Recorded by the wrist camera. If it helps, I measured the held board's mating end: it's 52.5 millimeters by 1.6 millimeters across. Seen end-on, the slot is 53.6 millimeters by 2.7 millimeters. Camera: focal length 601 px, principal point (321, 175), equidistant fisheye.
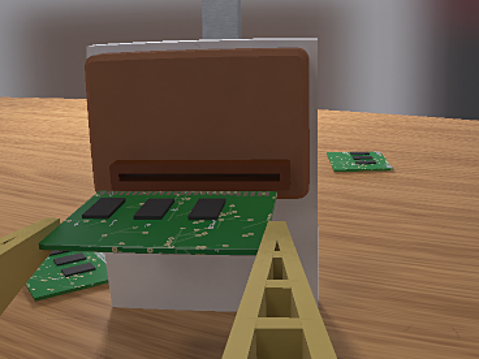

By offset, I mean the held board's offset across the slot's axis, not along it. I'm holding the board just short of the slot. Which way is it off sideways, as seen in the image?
Right.
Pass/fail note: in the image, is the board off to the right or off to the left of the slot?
Off to the right
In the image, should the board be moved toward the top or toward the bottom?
Bottom
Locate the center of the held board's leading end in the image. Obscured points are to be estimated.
(185, 193)
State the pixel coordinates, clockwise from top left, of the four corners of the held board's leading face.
(101, 190), (274, 191), (274, 196), (101, 195)
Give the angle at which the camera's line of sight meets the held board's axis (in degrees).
21°
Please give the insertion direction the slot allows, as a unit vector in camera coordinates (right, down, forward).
[0.00, -0.27, 0.96]
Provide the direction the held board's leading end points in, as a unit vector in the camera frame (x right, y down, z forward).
[0.00, -0.27, 0.96]
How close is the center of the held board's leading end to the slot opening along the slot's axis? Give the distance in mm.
23.5 mm
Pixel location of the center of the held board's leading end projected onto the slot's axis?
(180, 199)
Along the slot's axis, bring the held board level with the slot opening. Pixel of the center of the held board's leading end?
(201, 172)
